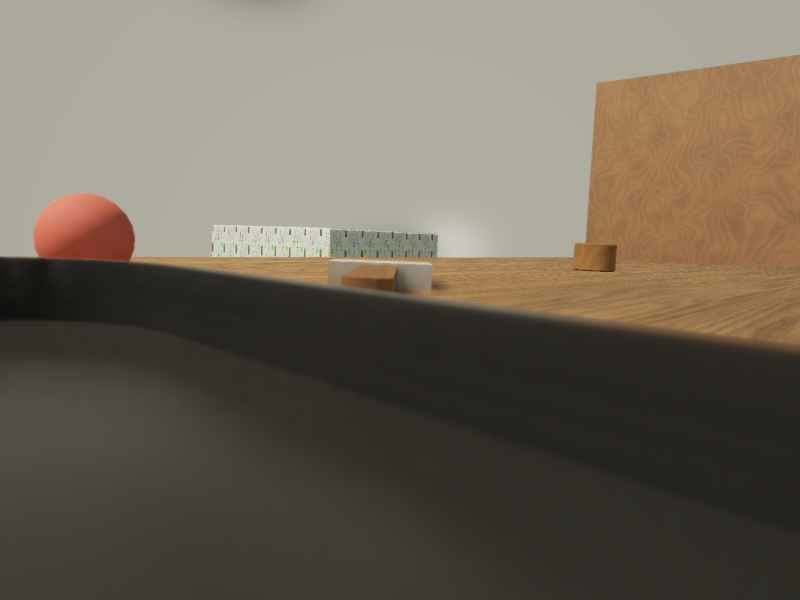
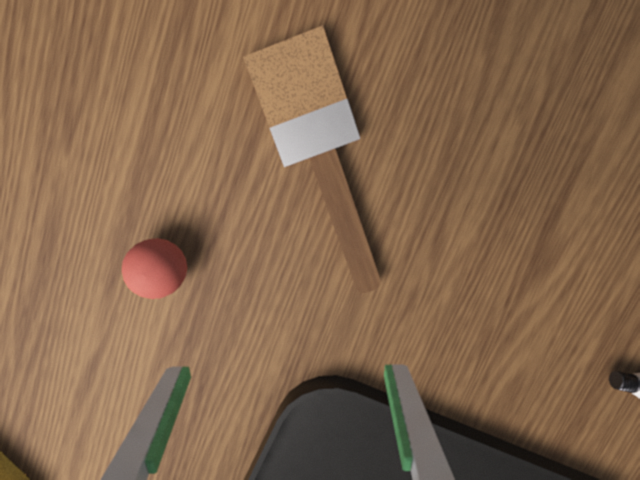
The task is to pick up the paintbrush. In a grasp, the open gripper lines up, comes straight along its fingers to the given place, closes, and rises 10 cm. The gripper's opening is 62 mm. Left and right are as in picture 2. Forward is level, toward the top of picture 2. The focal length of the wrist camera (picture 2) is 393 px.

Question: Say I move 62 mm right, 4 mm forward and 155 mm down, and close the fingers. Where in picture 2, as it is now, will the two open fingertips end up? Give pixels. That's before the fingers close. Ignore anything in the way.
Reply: (347, 244) and (435, 244)

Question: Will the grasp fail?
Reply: Yes

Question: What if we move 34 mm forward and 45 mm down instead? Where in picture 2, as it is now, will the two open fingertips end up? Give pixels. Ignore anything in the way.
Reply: (219, 236) and (368, 235)

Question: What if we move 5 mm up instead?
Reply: (186, 379) and (386, 377)

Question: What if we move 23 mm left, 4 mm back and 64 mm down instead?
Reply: (185, 305) and (313, 304)
